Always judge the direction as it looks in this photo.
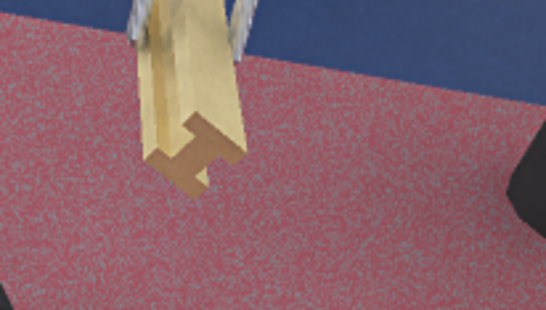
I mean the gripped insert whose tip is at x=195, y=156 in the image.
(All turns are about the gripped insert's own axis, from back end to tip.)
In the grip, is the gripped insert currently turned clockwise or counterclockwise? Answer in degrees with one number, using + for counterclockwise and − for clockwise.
-28
